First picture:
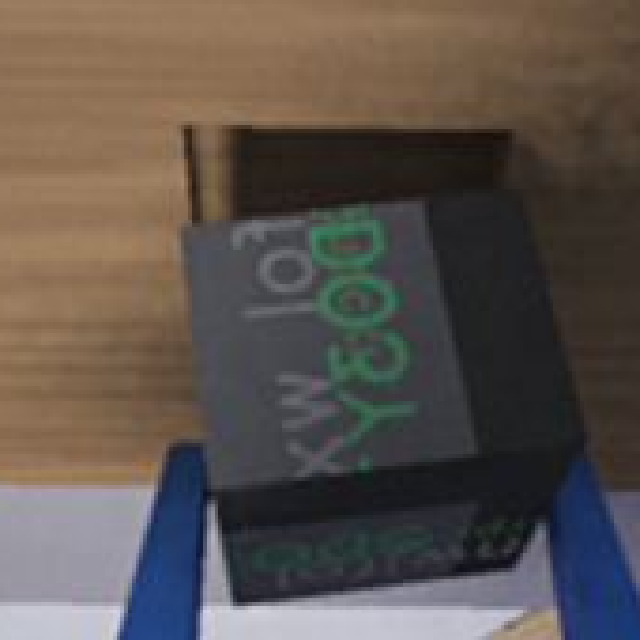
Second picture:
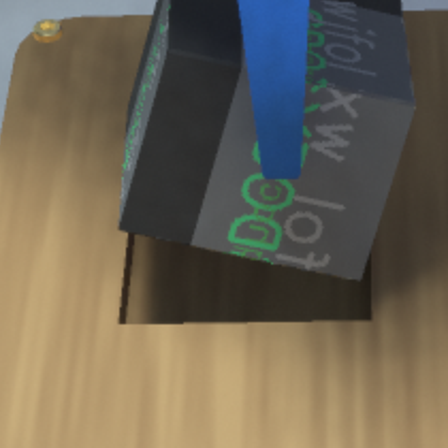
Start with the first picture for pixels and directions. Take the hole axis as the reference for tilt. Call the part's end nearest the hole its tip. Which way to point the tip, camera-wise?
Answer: Away from the camera.
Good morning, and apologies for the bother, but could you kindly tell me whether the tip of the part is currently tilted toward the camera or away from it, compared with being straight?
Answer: Toward
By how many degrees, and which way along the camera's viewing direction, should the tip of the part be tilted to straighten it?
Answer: 17° away from the camera
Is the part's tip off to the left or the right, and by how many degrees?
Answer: The left, 8°
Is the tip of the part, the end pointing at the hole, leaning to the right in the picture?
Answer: No
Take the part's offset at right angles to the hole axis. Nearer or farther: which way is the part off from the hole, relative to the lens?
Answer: Nearer
